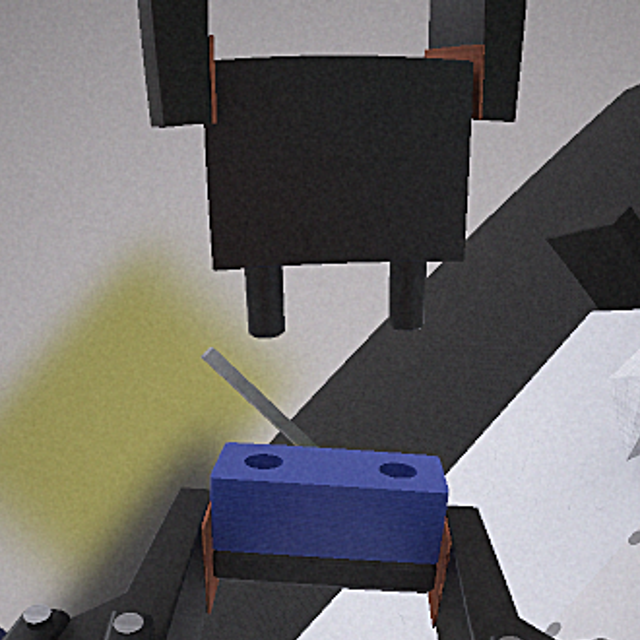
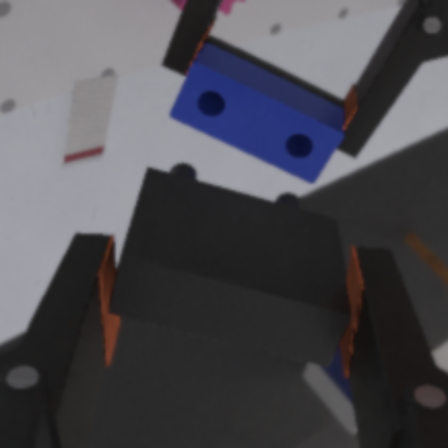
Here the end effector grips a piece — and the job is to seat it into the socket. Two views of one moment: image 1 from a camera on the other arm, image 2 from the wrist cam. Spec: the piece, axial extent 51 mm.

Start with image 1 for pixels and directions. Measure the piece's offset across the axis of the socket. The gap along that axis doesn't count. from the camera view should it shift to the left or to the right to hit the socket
to the right
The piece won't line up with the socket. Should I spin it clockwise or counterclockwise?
Spin it 8° clockwise.
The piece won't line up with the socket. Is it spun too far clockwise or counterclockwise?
It's spun 8° too far counterclockwise.
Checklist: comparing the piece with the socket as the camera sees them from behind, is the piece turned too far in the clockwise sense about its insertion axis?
No
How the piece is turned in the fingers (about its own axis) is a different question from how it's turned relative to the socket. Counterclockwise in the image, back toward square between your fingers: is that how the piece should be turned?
Yes
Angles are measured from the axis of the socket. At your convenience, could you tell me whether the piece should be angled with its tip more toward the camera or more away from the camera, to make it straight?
Toward
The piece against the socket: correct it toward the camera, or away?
toward the camera
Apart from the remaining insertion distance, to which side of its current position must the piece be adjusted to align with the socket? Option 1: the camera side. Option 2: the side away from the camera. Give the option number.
1
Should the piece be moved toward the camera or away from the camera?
toward the camera
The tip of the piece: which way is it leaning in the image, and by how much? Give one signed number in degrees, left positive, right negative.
-5°
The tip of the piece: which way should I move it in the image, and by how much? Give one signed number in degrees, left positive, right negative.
5°
